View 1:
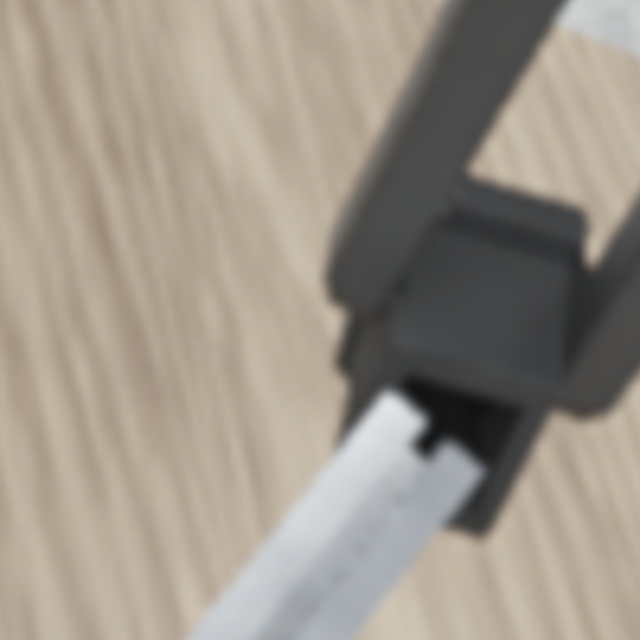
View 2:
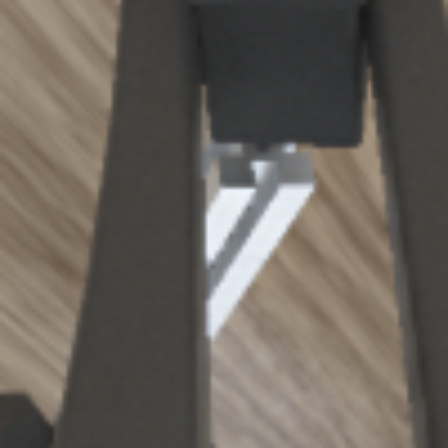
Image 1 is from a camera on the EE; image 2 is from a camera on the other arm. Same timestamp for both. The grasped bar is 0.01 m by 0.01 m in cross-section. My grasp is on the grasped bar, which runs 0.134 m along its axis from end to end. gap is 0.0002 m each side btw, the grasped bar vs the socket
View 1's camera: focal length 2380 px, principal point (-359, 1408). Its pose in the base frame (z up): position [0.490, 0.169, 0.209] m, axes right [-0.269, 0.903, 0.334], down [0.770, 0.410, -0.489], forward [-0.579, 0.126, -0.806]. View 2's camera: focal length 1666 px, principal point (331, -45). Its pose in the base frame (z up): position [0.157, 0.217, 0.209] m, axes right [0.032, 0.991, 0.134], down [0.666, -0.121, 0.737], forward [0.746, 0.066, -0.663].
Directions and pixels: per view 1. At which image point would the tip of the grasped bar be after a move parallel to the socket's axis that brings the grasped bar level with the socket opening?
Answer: (407, 422)

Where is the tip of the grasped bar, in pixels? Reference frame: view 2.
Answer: (262, 141)

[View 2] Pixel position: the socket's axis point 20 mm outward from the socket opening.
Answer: (301, 200)

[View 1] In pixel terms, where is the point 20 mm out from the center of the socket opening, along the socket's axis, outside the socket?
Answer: (424, 574)

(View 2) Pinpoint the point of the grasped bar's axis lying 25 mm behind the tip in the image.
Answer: (212, 229)

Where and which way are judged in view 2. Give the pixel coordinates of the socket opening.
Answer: (292, 87)

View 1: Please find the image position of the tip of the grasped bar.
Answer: (400, 472)

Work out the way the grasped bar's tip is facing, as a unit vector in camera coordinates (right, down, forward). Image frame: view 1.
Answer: [0.57, -0.72, 0.40]

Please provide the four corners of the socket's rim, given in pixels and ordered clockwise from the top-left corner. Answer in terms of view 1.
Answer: (407, 371), (527, 406), (474, 516), (358, 481)

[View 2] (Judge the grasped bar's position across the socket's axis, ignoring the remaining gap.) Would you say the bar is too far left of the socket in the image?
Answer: Yes

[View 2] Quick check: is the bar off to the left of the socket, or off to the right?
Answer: It's off to the left.

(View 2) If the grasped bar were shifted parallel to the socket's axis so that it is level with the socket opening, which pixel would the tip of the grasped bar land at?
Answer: (257, 94)

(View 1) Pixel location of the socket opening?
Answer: (441, 445)

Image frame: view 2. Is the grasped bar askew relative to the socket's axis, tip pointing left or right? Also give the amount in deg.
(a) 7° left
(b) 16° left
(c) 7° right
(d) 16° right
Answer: d

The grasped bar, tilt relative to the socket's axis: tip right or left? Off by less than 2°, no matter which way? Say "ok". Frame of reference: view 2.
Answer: right

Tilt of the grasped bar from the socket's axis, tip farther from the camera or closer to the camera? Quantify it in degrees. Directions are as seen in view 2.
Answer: closer, 13°

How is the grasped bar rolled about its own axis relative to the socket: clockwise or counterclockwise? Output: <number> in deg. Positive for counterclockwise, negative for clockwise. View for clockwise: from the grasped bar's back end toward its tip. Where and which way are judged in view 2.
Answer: -15

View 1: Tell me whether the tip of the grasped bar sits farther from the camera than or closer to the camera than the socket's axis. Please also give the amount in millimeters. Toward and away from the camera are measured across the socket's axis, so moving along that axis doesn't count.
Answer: closer, 2.0 mm

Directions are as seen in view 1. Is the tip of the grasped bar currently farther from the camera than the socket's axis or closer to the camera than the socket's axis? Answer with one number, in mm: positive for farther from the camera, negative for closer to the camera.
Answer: -2.0

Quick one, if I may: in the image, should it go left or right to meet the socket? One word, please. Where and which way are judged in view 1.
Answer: right
